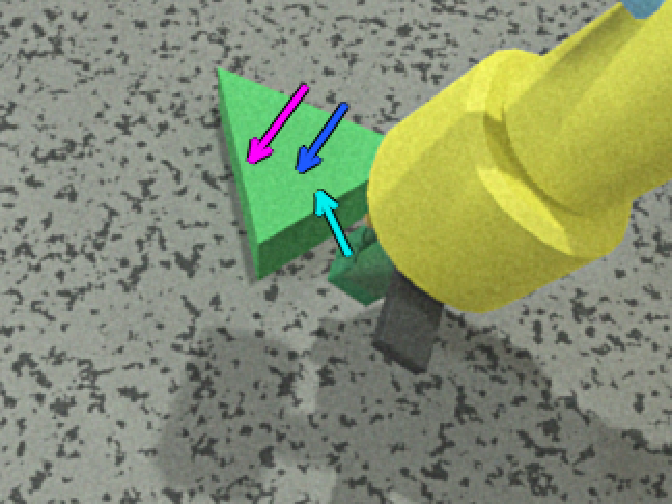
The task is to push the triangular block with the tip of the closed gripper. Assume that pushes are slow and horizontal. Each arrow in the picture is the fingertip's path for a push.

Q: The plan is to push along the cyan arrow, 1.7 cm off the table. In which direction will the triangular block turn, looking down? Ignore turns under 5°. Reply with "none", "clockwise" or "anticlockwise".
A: none
